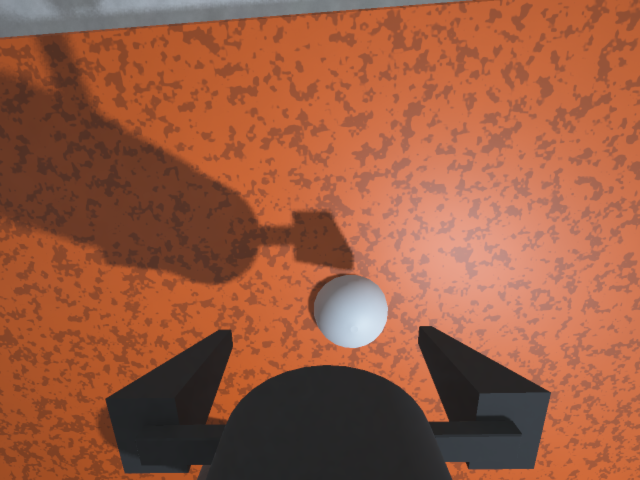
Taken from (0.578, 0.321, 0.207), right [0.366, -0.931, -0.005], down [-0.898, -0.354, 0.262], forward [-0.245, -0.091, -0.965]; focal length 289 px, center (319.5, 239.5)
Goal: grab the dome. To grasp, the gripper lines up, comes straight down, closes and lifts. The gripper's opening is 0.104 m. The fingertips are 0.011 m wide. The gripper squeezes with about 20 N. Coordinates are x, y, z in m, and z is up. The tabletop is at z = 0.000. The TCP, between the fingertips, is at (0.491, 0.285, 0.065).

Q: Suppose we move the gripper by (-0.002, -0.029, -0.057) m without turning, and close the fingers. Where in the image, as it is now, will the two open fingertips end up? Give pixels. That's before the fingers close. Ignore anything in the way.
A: (289, 308) and (426, 305)

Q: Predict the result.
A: It's held firmly, and lifts cleanly.

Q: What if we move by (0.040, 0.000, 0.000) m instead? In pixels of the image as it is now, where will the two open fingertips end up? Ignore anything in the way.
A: (254, 274) and (453, 271)

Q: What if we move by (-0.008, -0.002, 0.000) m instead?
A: (231, 350) and (415, 347)

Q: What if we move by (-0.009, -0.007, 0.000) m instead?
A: (239, 354) and (422, 351)
